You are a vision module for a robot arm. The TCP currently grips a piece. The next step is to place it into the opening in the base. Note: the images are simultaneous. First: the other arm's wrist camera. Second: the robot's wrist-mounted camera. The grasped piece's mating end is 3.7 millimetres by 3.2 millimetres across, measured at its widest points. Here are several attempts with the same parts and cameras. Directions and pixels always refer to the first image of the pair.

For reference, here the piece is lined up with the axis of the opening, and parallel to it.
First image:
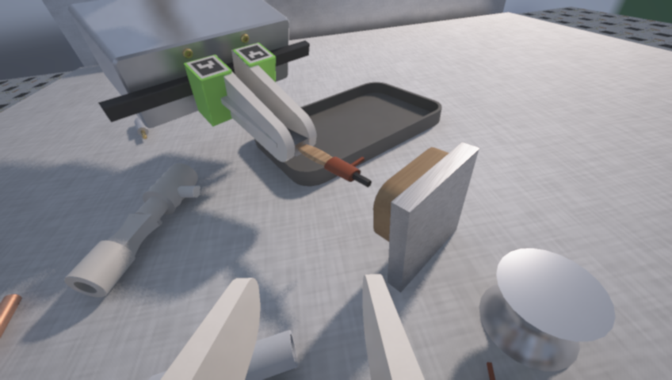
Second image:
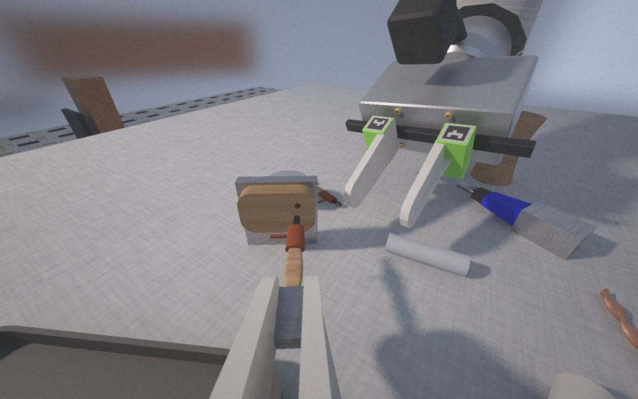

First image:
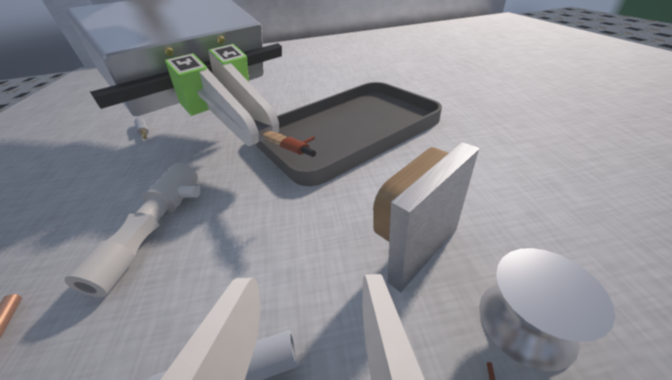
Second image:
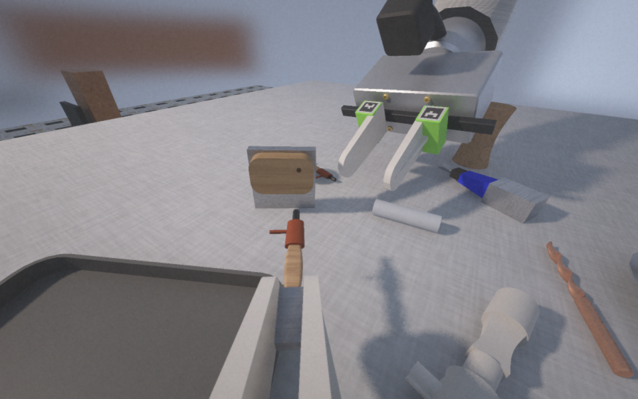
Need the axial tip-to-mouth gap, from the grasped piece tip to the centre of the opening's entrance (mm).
47

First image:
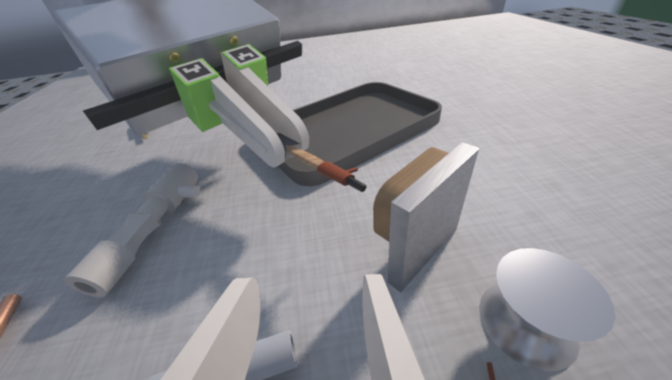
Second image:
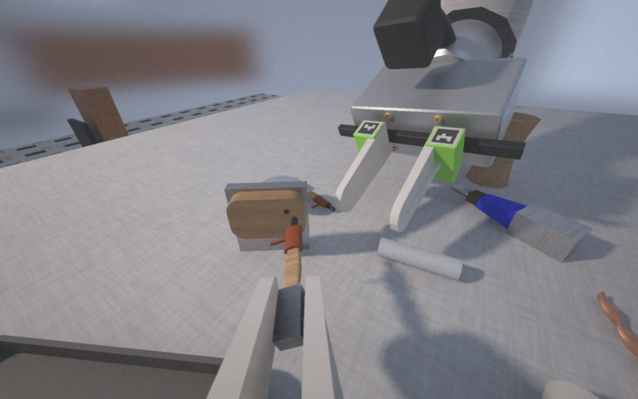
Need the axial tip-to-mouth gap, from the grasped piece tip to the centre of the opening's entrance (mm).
9

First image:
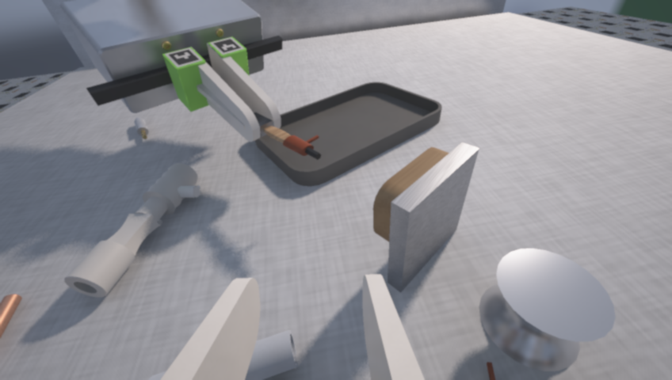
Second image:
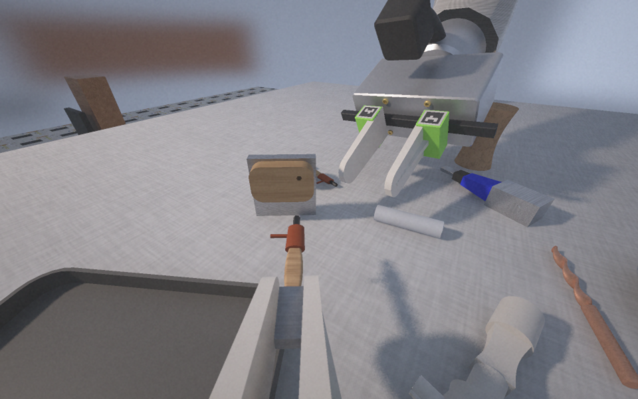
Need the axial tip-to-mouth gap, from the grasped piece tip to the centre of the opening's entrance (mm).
44
